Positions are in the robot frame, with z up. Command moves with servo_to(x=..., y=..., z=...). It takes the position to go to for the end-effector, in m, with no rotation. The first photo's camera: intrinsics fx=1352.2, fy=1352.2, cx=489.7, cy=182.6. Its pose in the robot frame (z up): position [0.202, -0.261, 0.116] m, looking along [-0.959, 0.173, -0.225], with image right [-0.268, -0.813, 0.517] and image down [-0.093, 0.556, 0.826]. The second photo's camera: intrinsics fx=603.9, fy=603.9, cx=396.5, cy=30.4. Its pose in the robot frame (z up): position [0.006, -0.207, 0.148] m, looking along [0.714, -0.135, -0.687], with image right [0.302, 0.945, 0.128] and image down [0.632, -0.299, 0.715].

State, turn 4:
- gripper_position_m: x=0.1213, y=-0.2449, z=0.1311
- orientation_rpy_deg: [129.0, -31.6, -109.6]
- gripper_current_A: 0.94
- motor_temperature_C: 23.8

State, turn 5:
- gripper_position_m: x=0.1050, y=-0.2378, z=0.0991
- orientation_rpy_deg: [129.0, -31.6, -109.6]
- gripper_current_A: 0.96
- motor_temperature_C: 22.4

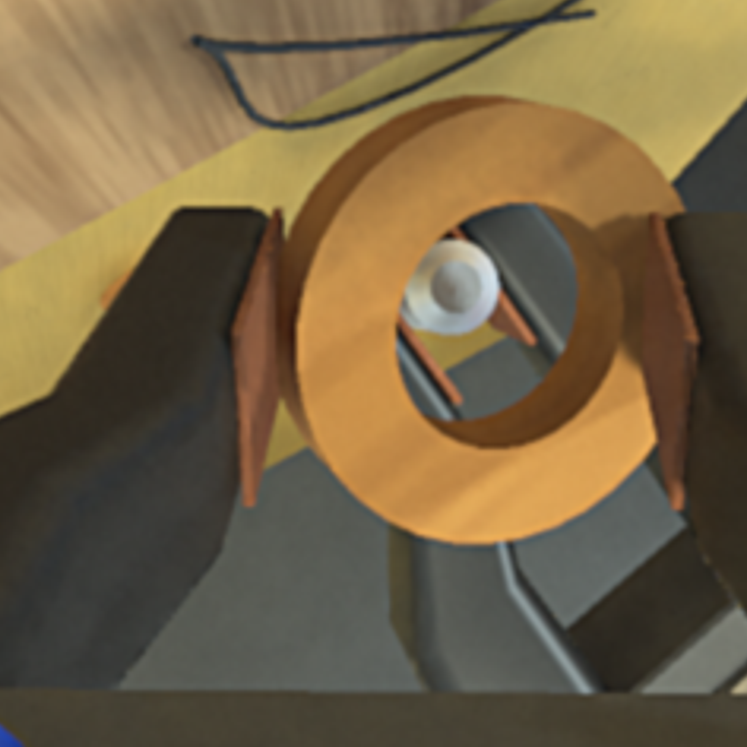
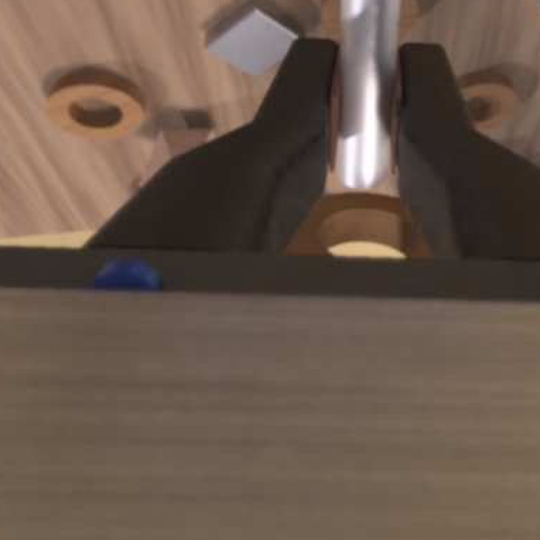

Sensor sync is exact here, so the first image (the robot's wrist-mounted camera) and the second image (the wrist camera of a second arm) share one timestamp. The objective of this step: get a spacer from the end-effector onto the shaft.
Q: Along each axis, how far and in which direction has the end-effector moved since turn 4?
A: x=-0.0163, y=0.0071, z=-0.0320
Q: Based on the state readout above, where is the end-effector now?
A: x=0.1050, y=-0.2378, z=0.0991
